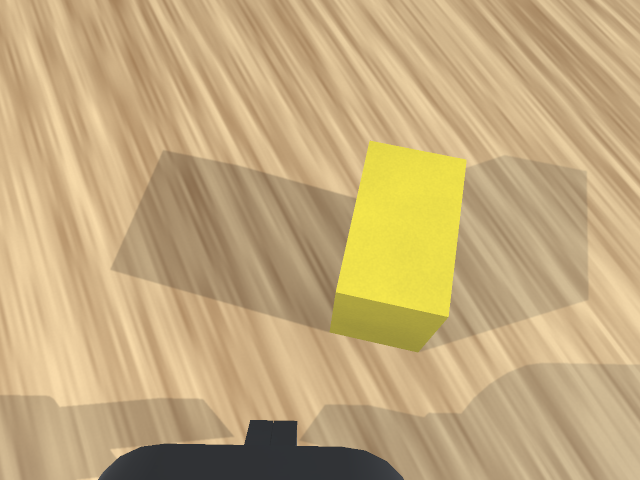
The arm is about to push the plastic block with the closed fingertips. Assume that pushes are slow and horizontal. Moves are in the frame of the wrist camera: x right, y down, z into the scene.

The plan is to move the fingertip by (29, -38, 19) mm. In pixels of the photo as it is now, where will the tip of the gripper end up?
(364, 300)

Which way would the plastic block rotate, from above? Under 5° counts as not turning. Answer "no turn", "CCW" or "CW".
no turn
